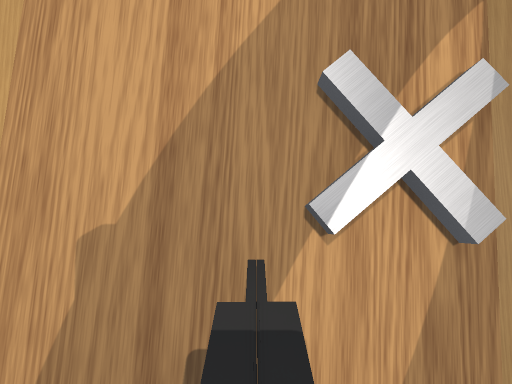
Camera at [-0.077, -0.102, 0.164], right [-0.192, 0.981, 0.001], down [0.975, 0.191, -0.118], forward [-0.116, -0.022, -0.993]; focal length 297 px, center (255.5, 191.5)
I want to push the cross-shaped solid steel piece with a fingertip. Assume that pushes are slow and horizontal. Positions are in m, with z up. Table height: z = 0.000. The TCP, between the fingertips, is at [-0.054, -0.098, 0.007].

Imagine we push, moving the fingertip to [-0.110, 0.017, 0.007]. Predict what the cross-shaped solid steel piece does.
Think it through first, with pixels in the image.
The push goes from [256, 272] to [488, 209].
In the image, it goes mostly right.
The center of mass is at [404, 146].
The push's line passes below the center of mass.
Pushing right, below the center of mass, turns it counterclockwise.
Answer: It slides, and turns counterclockwise by about 20° (seen from above).

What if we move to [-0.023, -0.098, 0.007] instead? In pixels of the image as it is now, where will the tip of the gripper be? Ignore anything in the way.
[244, 334]

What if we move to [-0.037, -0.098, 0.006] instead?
[249, 306]
